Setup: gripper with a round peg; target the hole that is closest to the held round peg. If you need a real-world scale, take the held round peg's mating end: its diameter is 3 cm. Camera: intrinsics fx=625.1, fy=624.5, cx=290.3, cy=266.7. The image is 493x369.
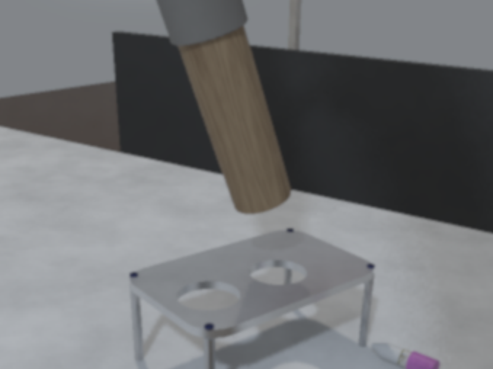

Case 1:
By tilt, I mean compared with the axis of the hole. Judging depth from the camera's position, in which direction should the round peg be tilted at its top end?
Away from the camera's position
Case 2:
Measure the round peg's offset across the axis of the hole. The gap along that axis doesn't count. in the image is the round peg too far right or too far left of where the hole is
too far left
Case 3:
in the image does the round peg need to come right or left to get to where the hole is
right
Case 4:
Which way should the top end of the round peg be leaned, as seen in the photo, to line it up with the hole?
Right
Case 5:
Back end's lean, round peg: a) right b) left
b
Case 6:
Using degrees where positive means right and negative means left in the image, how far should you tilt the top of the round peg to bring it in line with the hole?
17.0°
